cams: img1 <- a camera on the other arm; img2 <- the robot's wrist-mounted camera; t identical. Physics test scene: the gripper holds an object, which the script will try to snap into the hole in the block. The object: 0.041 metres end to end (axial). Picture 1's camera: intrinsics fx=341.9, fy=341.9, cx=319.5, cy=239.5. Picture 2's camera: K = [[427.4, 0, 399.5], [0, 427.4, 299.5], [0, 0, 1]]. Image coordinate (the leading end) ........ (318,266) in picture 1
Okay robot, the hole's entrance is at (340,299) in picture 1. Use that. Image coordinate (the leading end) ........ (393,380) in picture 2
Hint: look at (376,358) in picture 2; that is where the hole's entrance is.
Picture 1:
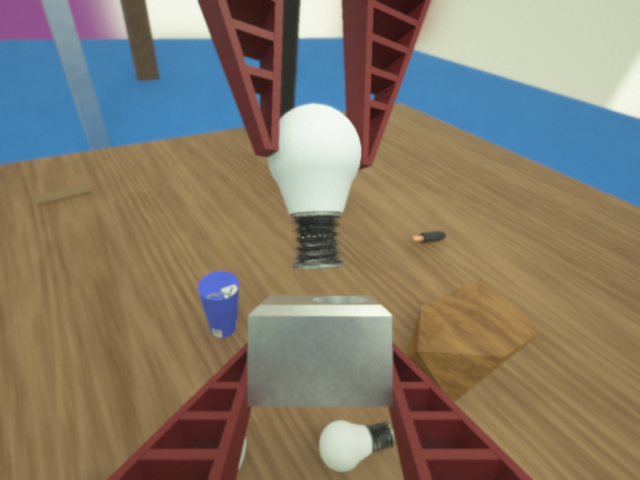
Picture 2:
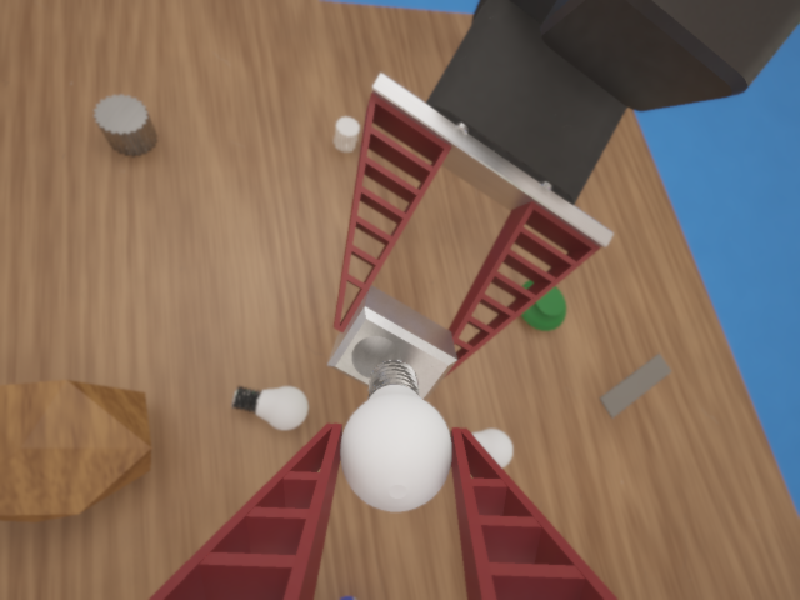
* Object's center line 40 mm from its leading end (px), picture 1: (312,113)
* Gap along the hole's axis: 8.6 mm

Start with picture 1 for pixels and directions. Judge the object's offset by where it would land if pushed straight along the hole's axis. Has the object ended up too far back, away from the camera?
No

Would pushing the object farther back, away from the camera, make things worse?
No

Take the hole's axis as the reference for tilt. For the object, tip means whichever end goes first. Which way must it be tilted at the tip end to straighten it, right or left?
left

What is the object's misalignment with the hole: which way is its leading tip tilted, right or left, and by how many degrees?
Right, 2 degrees
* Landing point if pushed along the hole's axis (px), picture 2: (394,365)
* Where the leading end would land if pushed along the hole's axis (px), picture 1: (318,299)
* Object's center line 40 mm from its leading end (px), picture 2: (397,486)

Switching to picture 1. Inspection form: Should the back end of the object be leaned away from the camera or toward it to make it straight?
The back end should be leaned 2° away from the camera.

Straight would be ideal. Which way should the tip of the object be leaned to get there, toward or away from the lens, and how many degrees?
Toward the lens, 2°
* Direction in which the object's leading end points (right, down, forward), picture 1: [0.03, 1.00, 0.00]

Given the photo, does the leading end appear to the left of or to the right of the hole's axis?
Left

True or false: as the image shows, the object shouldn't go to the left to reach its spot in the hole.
True
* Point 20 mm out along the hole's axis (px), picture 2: (370,395)

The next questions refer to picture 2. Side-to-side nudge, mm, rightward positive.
-5.7 mm

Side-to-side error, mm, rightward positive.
5.7 mm
